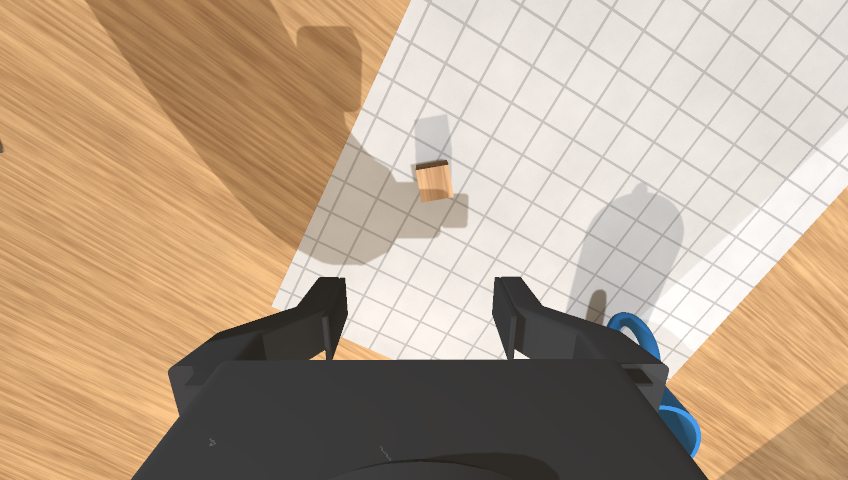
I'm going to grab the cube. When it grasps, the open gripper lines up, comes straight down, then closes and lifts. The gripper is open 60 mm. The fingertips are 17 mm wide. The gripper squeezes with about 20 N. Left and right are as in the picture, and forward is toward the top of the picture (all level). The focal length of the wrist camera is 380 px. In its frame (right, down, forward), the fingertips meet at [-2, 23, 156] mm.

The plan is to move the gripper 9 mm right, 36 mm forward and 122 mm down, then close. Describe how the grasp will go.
It's held firmly, and lifts cleanly.
